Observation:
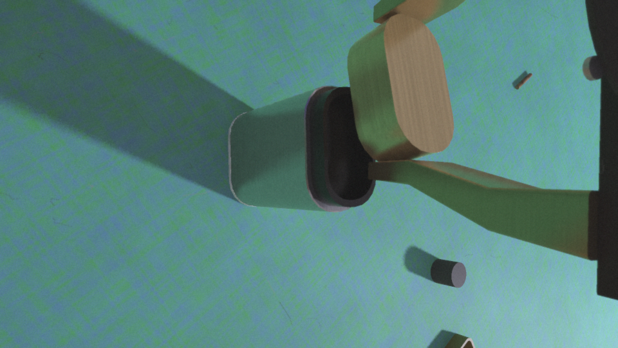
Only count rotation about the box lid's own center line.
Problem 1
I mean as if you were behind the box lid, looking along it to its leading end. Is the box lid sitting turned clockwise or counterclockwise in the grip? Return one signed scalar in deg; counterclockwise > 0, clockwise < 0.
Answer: 3.6
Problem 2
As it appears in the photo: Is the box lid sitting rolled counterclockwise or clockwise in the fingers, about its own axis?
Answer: Counterclockwise
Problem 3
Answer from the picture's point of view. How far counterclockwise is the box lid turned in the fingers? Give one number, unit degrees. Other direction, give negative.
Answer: 3.6
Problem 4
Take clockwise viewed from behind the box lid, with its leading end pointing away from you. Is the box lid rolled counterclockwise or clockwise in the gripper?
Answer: Counterclockwise
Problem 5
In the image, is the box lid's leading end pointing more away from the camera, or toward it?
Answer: Away
